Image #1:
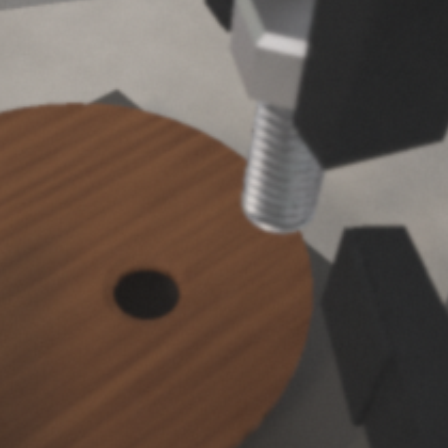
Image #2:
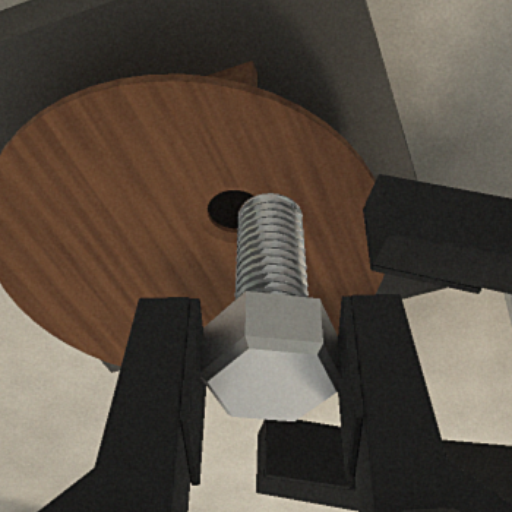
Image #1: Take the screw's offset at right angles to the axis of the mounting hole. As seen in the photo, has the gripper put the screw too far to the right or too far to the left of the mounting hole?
It has put it too far to the right.
